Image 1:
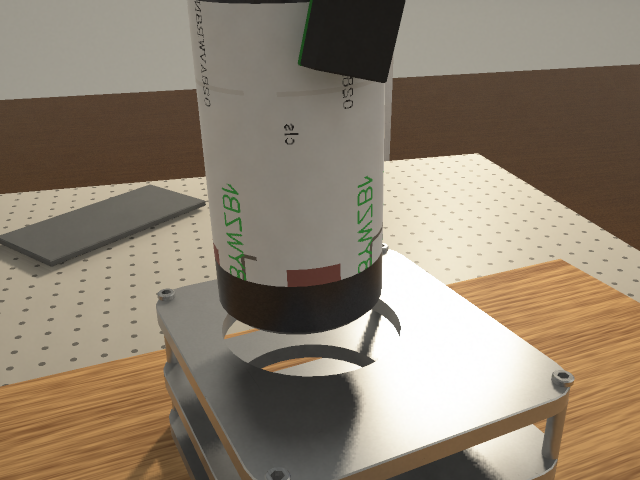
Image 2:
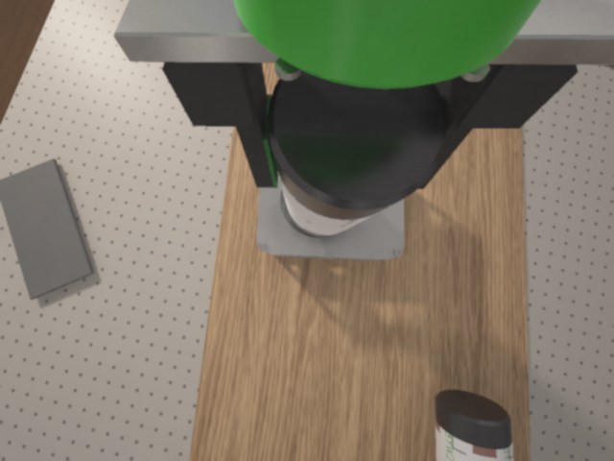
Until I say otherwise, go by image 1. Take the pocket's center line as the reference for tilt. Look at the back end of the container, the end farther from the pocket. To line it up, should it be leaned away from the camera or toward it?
Away

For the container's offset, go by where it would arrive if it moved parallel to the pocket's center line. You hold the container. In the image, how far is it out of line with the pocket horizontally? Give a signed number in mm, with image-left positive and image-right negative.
+3 mm

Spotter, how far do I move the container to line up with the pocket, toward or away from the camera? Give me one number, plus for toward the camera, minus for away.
-4 mm

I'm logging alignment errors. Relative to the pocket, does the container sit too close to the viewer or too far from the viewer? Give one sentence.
It sits too close to the viewer.
